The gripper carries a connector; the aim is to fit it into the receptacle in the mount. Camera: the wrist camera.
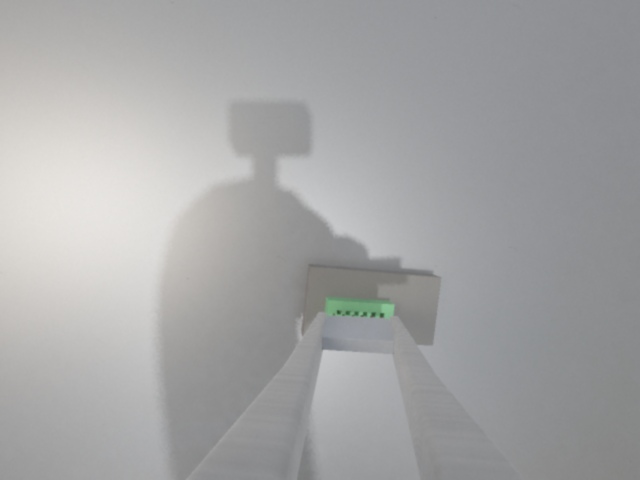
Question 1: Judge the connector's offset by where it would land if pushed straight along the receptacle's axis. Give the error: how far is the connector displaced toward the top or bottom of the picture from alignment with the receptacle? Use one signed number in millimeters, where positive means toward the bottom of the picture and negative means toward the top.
-1.4 mm

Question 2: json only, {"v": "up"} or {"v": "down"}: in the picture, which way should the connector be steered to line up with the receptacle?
{"v": "down"}

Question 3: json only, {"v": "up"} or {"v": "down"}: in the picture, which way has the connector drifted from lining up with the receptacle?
{"v": "up"}

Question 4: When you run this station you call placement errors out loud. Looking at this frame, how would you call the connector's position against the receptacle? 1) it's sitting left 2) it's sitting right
1

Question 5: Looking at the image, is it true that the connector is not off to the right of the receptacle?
Yes

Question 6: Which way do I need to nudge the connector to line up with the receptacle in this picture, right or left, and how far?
Right, 4.2 mm

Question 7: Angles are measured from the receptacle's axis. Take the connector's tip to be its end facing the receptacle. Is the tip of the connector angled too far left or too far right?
Too far right

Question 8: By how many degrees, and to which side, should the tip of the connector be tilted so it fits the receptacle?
13.9° to the left

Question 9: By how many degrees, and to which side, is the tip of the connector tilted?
13.9° to the right

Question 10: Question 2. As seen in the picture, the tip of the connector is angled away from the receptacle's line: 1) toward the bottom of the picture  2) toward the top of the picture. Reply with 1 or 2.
2

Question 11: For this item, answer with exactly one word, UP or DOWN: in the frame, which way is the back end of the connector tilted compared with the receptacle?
DOWN

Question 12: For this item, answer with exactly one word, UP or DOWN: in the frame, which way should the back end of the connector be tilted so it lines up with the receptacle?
UP

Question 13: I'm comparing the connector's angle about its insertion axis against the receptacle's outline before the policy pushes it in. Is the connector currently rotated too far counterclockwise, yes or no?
Yes.

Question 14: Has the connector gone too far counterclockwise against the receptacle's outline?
Yes

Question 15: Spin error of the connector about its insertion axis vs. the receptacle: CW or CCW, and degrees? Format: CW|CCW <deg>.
CCW 5.0
